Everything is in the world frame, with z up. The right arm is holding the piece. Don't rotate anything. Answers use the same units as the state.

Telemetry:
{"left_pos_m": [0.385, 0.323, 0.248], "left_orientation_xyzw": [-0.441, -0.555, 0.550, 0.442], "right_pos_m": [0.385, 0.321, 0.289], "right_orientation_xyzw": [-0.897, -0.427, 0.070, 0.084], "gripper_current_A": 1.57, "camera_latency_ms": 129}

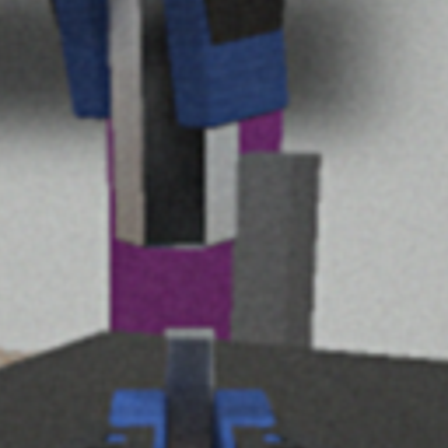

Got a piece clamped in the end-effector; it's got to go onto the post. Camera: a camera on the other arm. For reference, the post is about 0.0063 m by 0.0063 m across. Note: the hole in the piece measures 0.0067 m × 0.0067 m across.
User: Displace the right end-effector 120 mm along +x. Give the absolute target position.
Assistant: [0.505, 0.321, 0.289]
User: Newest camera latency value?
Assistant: 129 ms
